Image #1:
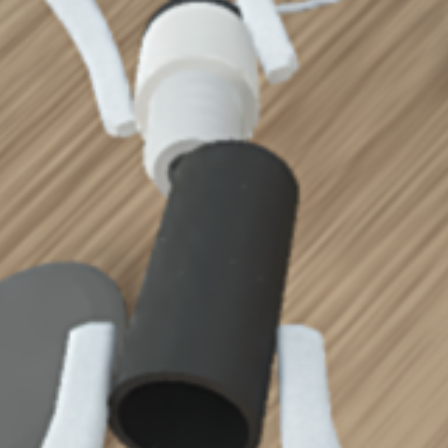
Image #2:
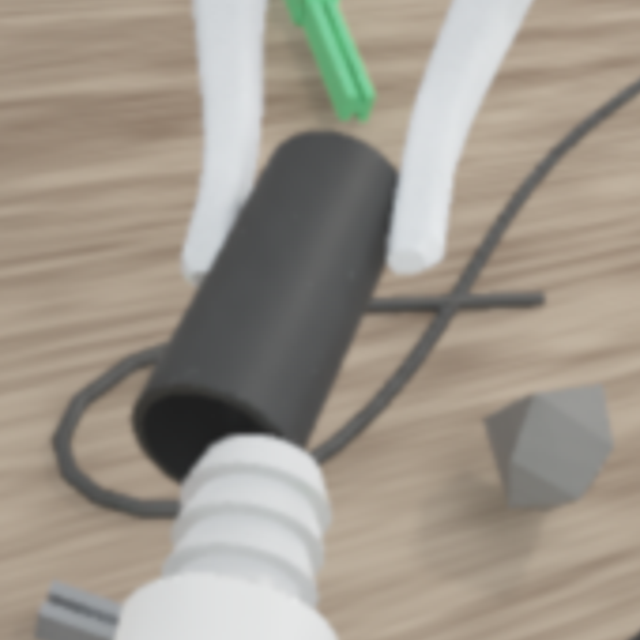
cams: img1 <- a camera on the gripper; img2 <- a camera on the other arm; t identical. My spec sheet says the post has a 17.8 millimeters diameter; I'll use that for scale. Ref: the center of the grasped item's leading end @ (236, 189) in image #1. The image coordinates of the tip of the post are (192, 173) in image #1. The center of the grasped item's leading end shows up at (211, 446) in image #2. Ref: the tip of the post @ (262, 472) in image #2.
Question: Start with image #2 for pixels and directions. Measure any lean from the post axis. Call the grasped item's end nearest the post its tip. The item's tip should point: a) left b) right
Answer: b

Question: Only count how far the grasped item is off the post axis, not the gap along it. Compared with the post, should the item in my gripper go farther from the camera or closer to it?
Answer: It should go closer to the camera.

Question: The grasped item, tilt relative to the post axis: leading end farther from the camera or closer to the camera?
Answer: closer
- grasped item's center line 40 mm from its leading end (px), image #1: (195, 368)
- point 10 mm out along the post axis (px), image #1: (191, 206)
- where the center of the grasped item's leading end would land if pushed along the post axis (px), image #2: (204, 476)
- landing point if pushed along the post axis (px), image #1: (236, 174)

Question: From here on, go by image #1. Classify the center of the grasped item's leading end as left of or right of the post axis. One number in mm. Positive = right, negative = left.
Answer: 7.5

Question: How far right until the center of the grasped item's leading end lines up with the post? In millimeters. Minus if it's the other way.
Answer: -7.5
